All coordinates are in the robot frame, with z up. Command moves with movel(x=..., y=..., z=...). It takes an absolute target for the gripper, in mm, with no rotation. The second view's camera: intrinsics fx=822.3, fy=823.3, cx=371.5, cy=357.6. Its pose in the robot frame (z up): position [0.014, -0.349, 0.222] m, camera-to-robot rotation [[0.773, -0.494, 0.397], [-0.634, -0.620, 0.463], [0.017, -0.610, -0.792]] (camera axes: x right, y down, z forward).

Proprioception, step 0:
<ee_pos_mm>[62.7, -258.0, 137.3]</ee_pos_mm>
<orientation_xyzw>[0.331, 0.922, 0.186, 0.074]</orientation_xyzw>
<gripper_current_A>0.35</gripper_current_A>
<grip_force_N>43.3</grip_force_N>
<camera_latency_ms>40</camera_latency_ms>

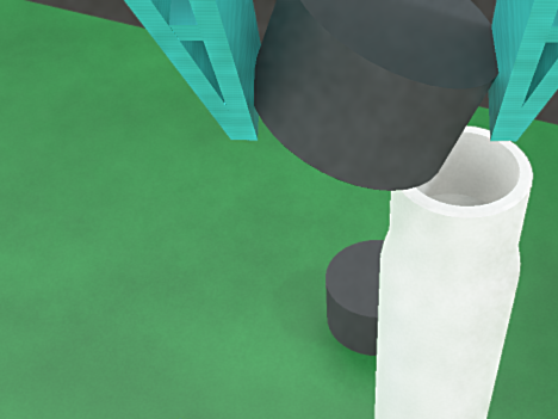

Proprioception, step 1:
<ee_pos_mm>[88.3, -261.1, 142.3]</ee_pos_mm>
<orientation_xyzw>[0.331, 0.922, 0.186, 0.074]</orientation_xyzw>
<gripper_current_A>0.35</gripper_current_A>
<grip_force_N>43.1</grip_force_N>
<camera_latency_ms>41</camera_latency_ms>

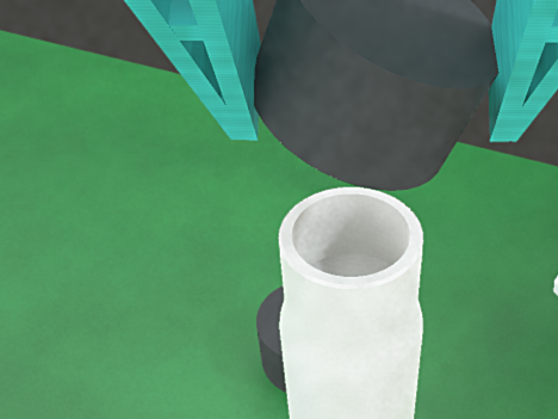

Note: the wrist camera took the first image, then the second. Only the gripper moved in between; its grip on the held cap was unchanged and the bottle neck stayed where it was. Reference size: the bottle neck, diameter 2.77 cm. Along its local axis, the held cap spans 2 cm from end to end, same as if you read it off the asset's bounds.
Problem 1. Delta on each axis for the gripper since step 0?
[25.6, -3.1, 5.0]
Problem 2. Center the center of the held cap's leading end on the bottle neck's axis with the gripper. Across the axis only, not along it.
movel(x=88.6, y=-260.9, z=142.3)
